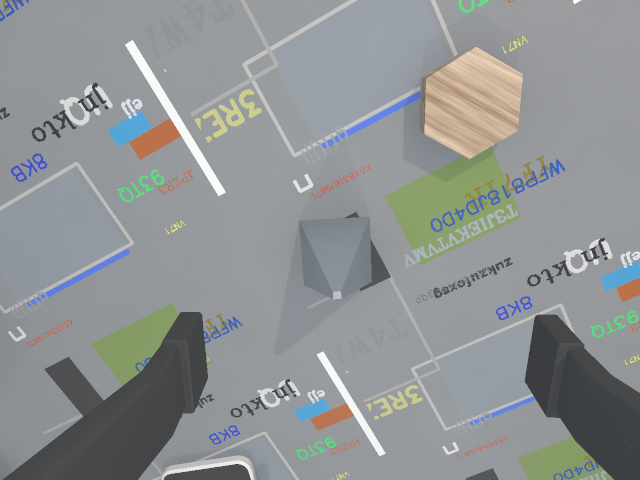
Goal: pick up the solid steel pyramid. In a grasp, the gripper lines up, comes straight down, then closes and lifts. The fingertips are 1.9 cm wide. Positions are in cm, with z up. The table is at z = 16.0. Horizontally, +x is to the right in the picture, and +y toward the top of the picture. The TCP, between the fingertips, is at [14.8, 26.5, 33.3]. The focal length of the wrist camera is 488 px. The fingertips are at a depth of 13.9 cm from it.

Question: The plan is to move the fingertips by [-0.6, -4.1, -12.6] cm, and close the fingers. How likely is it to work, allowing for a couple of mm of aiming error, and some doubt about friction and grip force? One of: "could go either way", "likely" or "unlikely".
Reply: likely
